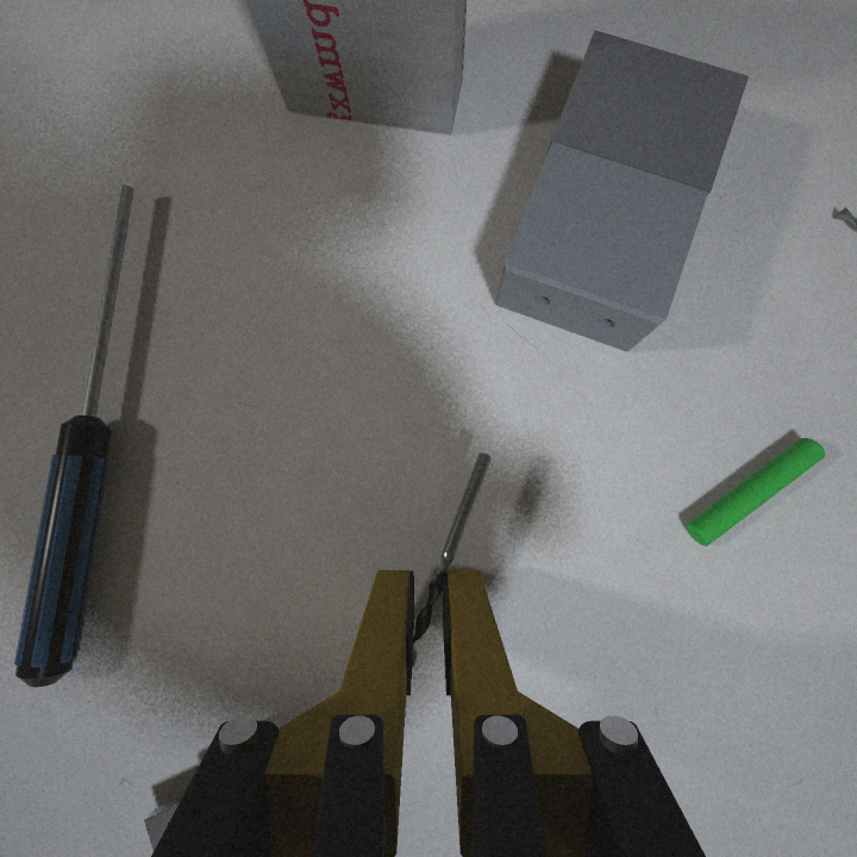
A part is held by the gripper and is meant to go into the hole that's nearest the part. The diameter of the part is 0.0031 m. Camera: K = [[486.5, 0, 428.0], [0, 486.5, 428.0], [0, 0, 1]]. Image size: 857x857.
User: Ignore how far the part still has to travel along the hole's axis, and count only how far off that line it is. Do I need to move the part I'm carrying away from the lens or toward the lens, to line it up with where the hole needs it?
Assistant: I need to move it toward the lens.
